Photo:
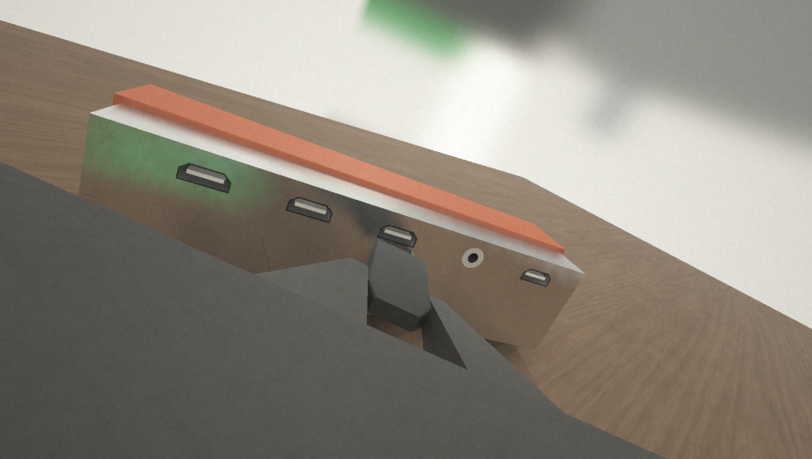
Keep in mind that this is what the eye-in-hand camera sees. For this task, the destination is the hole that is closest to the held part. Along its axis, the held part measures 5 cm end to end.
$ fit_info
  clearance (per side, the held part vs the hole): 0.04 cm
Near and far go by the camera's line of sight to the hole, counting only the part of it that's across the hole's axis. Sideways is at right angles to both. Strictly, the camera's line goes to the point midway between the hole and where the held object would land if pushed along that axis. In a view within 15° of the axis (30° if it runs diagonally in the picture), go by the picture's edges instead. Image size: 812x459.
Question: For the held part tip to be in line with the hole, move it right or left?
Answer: right
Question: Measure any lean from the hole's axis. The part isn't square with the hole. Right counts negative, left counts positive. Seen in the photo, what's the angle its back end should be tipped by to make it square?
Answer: -9°
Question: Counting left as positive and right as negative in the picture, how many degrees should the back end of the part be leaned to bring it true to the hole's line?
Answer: -9°
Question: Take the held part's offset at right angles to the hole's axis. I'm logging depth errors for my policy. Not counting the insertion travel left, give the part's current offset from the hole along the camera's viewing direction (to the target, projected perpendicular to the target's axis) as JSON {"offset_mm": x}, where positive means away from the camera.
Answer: {"offset_mm": 4.6}
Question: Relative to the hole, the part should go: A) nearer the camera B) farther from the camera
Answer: A
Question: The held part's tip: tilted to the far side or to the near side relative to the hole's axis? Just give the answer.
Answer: far side
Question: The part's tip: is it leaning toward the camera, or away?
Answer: away
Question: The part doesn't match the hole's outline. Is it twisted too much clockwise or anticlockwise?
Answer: clockwise
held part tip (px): [398, 249]
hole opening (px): [398, 235]
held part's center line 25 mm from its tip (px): [396, 275]
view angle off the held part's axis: 20°
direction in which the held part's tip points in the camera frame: [0.00, -0.29, 0.96]
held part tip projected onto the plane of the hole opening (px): [397, 247]
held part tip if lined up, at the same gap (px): [399, 237]
